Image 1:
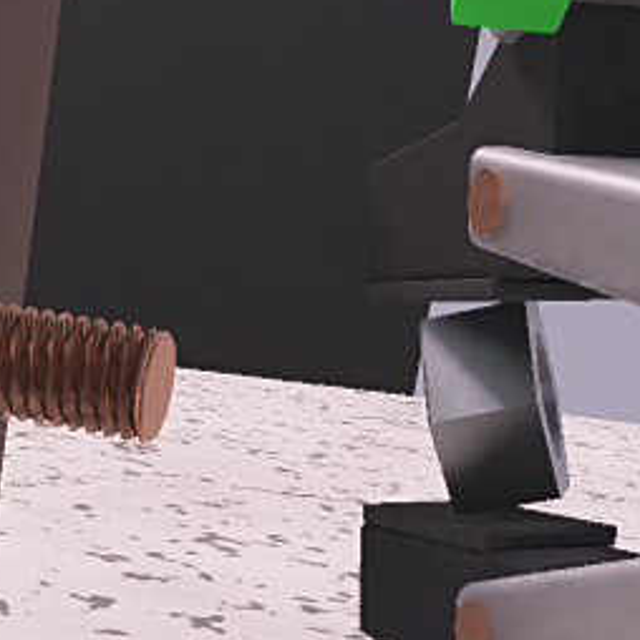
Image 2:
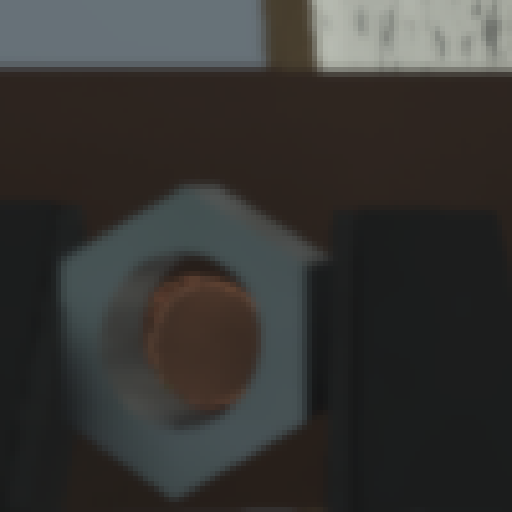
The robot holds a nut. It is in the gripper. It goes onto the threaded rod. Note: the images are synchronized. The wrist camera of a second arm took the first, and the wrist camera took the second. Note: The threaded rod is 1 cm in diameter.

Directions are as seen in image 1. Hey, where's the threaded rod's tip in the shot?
(159, 388)

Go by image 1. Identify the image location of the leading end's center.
(444, 416)

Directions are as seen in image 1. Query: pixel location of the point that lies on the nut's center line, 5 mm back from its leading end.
(505, 404)

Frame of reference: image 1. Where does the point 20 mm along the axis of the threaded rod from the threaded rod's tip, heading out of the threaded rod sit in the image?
(391, 429)

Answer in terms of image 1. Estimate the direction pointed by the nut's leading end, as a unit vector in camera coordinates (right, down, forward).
[-0.93, 0.15, 0.34]

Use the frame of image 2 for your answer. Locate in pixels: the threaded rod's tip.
(210, 344)

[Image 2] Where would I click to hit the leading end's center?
(217, 328)

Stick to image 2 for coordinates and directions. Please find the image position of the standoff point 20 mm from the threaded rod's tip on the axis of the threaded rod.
(234, 362)

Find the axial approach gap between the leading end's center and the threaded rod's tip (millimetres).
24

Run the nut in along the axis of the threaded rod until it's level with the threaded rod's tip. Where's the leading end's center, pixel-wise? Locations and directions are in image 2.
(191, 313)

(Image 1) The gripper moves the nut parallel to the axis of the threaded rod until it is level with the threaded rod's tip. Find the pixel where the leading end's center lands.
(169, 368)

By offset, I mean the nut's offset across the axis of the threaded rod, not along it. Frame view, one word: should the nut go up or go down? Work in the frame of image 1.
down

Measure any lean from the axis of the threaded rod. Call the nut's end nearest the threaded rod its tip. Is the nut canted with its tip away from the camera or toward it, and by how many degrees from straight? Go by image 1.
Tip away from the camera, 3°

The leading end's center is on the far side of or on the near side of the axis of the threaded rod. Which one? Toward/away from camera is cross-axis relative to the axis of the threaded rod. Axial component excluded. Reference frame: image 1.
Far side

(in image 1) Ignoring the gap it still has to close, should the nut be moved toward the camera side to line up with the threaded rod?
Yes

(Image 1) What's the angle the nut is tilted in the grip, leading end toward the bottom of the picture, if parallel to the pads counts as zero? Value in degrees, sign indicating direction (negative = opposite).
12

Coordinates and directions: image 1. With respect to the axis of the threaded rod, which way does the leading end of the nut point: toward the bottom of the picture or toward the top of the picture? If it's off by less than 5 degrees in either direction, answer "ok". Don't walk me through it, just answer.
Down

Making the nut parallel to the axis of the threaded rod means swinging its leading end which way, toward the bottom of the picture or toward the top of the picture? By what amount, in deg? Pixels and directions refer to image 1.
21 degrees up

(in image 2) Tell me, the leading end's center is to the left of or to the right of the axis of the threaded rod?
Left

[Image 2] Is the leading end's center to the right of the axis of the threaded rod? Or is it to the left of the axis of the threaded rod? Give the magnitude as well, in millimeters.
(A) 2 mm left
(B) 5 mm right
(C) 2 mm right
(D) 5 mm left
A

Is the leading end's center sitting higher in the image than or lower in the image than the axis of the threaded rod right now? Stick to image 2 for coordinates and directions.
Higher
